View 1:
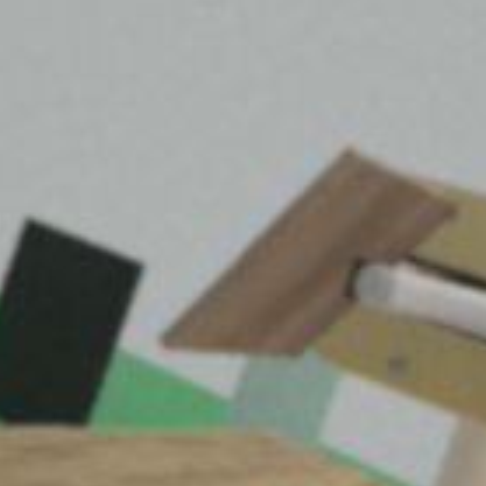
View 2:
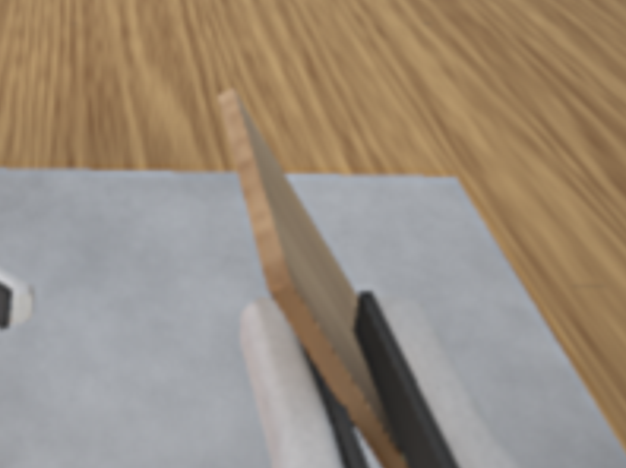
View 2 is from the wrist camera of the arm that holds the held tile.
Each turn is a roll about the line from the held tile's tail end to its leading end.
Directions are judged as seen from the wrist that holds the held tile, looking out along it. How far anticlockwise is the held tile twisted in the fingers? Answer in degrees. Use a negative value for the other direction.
+31.5
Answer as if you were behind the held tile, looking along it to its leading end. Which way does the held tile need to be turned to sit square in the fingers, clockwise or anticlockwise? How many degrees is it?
clockwise, 31.5 degrees
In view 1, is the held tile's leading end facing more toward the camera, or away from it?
toward
